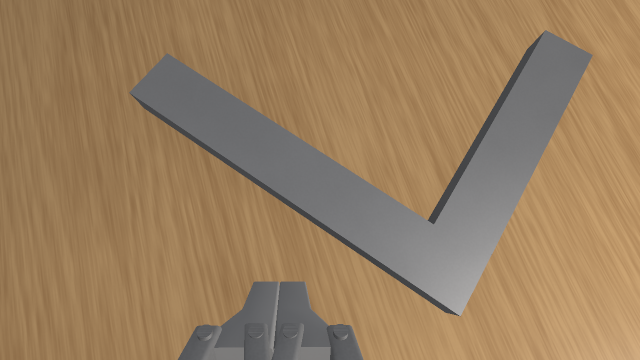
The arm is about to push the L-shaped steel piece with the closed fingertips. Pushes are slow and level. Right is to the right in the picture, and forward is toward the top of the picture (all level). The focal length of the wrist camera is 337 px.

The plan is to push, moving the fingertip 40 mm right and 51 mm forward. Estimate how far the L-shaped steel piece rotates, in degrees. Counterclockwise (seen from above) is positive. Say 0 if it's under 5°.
0

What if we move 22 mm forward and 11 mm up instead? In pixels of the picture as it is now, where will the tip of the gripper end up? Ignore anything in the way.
[280, 238]
